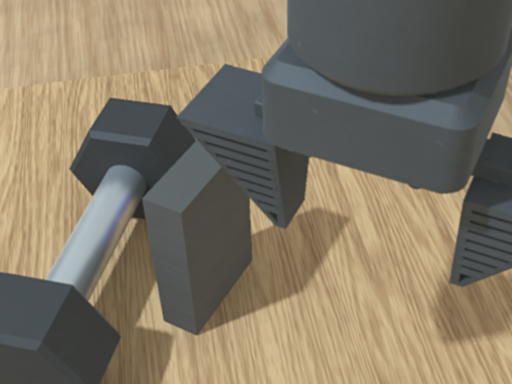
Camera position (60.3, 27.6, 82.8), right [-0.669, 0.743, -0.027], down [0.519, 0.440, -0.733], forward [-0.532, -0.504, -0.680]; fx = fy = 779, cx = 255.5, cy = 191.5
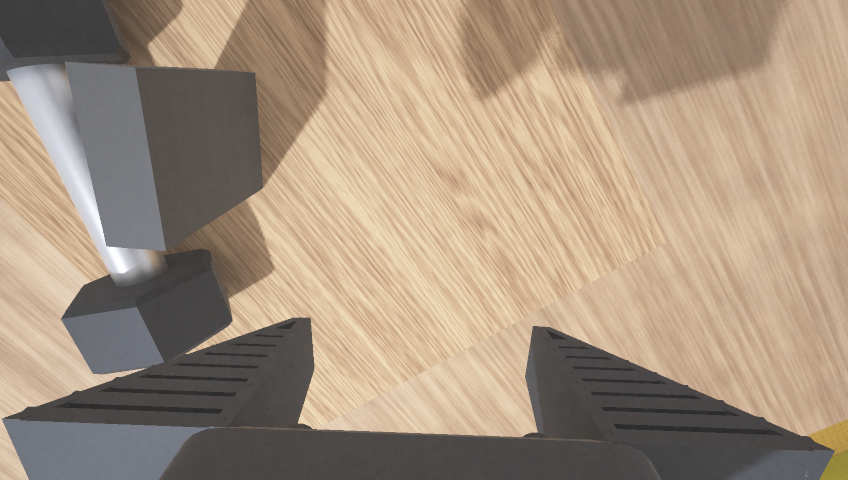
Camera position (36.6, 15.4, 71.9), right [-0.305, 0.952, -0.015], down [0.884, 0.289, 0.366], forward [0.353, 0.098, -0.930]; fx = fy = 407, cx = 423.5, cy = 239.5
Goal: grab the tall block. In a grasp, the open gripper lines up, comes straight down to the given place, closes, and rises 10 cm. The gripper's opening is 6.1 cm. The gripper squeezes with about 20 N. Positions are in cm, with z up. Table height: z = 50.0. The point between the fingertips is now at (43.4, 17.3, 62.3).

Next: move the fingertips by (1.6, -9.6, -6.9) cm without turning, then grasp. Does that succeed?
Yes

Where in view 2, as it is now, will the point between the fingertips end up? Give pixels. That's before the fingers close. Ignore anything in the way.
(200, 220)

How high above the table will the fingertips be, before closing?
5.4 cm

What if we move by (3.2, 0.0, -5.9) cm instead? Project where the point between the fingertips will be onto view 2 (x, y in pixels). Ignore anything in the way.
(401, 323)

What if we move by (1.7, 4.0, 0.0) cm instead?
(528, 427)

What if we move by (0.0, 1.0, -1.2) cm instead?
(452, 332)

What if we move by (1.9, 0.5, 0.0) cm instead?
(417, 402)
